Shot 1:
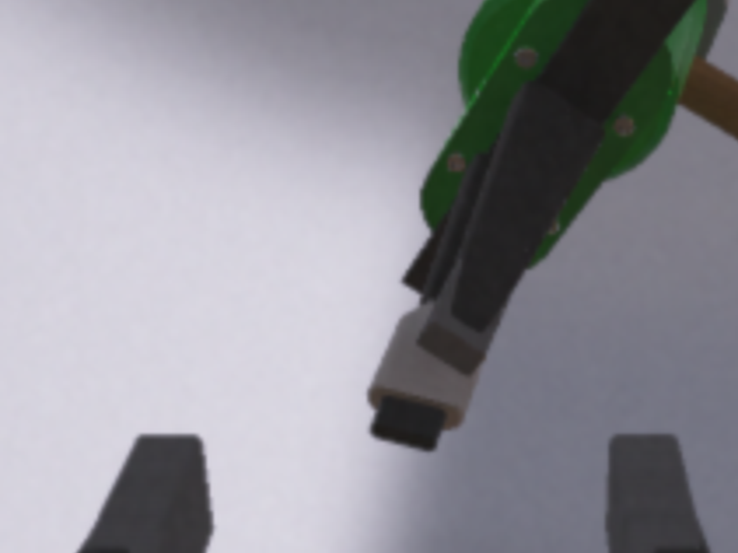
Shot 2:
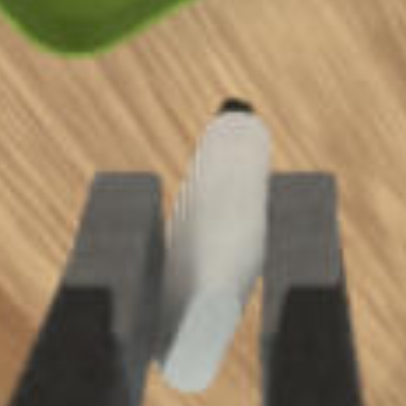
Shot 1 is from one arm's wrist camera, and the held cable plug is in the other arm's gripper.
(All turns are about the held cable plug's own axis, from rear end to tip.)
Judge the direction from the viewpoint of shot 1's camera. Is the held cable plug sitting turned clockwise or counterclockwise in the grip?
Counterclockwise
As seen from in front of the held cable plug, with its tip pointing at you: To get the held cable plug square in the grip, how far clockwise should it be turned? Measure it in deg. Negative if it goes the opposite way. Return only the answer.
22
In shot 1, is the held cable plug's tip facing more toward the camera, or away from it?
Toward
